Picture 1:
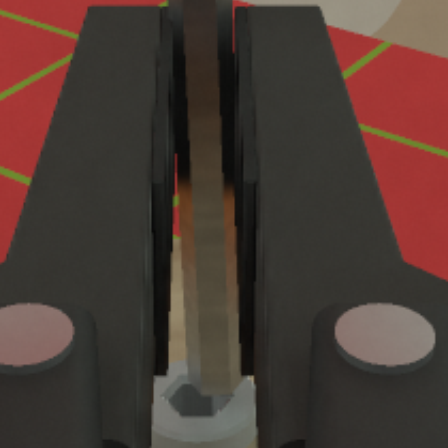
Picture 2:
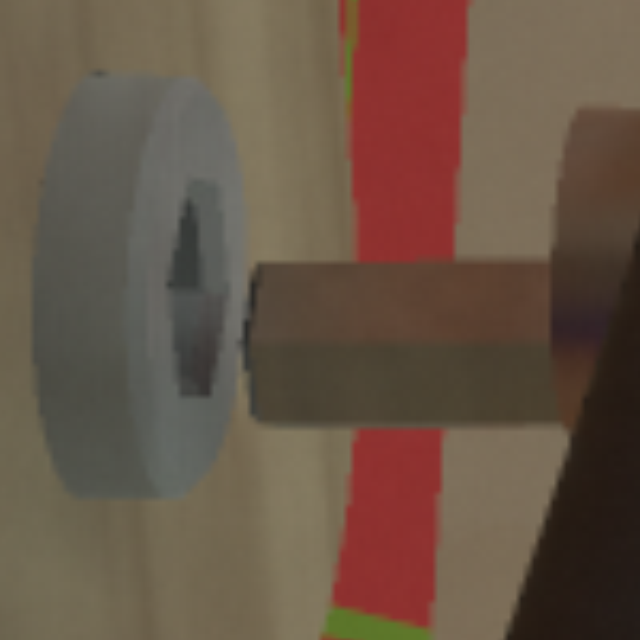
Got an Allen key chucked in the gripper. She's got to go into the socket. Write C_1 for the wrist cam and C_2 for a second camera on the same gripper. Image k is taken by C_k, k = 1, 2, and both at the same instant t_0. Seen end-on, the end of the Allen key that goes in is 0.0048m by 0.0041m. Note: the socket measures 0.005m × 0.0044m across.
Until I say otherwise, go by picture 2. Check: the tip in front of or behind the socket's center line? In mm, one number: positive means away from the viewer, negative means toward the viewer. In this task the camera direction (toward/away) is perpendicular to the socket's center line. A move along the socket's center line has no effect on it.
0.8
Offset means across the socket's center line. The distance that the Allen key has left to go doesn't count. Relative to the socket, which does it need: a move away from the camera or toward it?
toward
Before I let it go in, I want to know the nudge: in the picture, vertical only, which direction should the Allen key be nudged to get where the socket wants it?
Up
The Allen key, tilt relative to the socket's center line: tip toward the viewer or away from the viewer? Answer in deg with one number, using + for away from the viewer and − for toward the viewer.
1
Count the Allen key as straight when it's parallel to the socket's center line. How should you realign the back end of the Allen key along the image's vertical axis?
Tilt it down
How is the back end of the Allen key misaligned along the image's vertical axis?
Tilted up
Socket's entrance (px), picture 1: (197, 395)
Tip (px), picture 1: (216, 381)
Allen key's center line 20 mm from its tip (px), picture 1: (207, 178)
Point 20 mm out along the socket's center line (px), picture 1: (196, 194)
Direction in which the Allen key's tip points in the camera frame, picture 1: [0.04, 0.89, 0.45]
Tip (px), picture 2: (261, 345)
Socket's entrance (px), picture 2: (199, 288)
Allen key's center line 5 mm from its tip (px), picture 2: (460, 344)
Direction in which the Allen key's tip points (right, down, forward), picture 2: [-1.00, 0.00, 0.00]
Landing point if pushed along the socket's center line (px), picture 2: (205, 343)
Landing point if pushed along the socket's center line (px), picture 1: (216, 395)
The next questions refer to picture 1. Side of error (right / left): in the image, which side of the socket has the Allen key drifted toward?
Right
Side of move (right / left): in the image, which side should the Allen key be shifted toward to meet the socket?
Left
